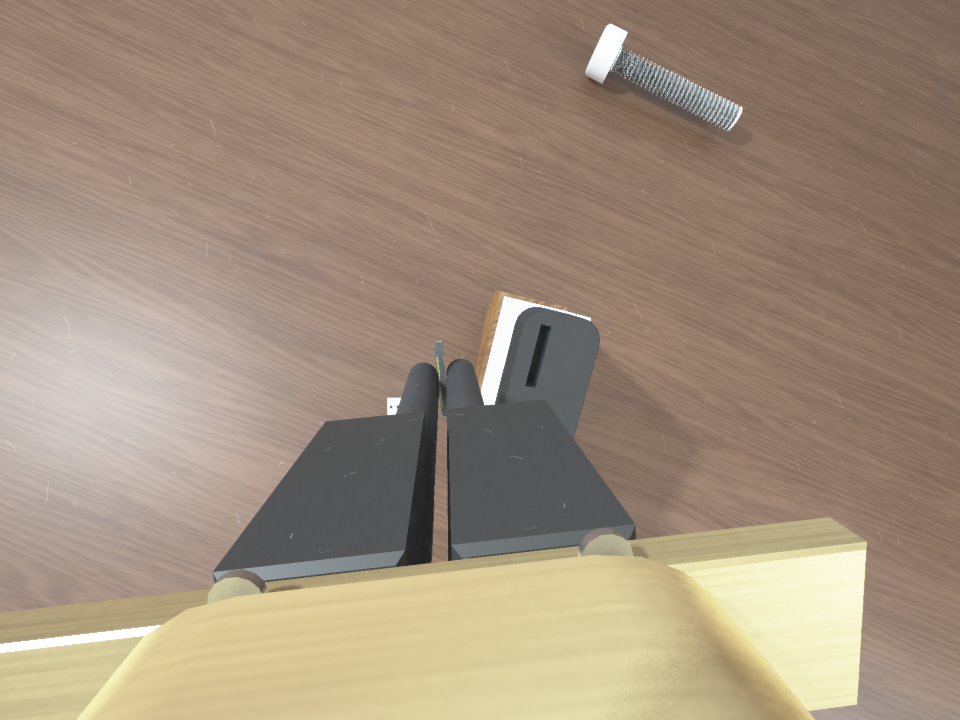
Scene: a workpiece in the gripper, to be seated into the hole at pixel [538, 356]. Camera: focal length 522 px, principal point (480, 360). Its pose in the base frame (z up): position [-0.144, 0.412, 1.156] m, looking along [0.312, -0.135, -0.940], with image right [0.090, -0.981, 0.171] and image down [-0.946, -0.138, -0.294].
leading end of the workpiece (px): (440, 379)
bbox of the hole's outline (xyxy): [525, 324, 551, 388]
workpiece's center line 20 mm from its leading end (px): (441, 379)
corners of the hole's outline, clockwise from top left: (541, 324), (551, 327), (535, 388), (525, 385)
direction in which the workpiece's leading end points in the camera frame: [-0.10, 0.04, 0.99]
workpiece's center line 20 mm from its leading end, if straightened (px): (439, 390)
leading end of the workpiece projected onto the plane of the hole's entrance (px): (440, 370)
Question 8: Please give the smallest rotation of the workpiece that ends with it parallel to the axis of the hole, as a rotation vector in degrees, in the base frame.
[0, -11, 0]
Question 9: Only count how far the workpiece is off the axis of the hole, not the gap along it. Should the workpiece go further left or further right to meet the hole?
right
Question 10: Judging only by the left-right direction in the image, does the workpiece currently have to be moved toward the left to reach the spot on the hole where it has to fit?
No
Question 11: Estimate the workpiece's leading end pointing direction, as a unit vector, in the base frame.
[0.27, -0.04, -0.96]
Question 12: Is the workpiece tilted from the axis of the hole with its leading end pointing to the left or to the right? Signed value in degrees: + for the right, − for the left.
-2
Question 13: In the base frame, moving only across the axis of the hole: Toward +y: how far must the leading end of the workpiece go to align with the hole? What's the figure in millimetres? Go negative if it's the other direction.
-39.1
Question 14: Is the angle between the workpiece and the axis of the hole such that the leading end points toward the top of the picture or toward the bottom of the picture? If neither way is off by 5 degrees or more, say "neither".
down
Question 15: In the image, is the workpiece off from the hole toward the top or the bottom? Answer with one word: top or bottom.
bottom
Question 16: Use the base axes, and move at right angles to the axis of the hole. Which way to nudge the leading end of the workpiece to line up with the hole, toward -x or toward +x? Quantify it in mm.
9.8 mm +x
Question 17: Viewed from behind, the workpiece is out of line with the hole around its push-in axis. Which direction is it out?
Counterclockwise
